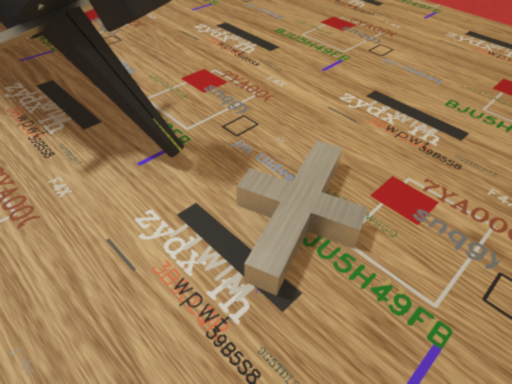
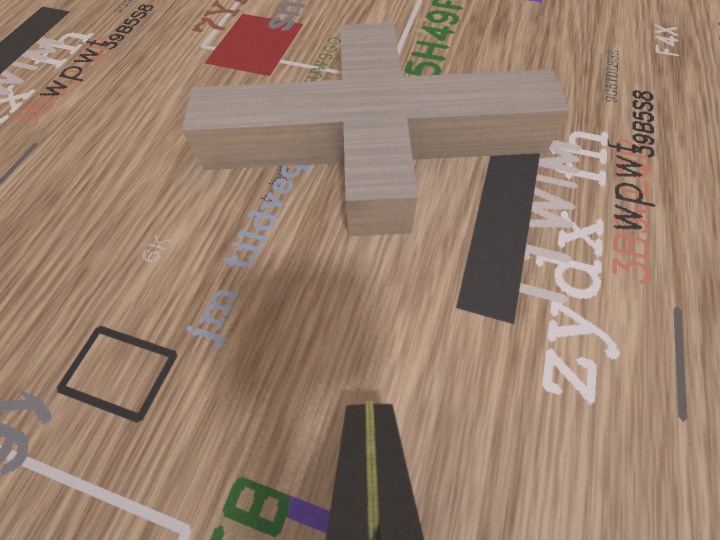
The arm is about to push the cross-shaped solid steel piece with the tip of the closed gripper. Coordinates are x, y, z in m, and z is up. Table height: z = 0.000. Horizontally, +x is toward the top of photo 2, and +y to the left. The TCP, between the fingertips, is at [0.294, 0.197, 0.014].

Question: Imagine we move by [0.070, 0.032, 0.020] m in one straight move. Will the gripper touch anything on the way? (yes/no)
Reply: no

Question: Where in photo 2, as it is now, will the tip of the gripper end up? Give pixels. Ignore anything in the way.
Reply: [251, 138]

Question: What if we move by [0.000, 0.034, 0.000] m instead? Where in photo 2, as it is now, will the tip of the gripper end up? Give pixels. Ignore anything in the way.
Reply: [226, 417]
